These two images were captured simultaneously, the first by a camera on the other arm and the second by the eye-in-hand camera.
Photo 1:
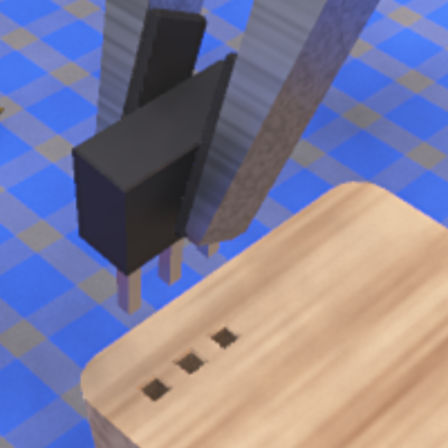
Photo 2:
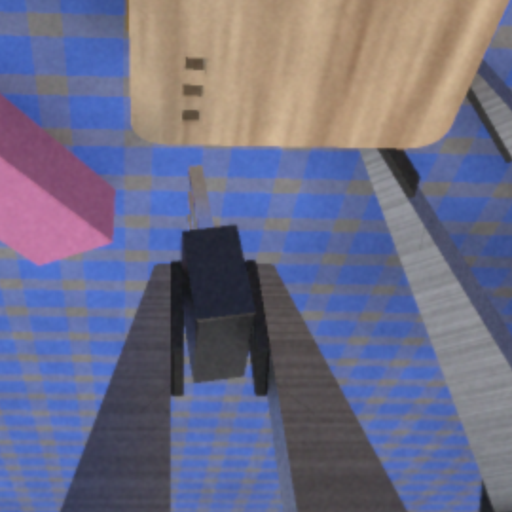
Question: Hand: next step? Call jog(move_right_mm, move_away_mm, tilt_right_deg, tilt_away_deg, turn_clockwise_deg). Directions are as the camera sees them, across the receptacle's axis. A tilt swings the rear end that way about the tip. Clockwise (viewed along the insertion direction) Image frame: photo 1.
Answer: jog(2.1, 1.7, -5, 6, 2)
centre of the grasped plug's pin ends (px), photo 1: [169, 277]
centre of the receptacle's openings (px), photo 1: [190, 361]
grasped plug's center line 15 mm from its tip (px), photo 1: [172, 206]
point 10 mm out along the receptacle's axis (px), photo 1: [187, 321]
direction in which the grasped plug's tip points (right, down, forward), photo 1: [-0.14, 0.48, 0.86]
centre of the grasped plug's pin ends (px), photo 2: [194, 194]
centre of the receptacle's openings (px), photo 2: [192, 92]
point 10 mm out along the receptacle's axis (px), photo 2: [193, 133]
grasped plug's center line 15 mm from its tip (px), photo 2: [207, 268]
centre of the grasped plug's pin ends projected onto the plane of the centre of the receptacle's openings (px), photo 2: [192, 100]
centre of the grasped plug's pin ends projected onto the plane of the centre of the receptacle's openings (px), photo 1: [178, 370]
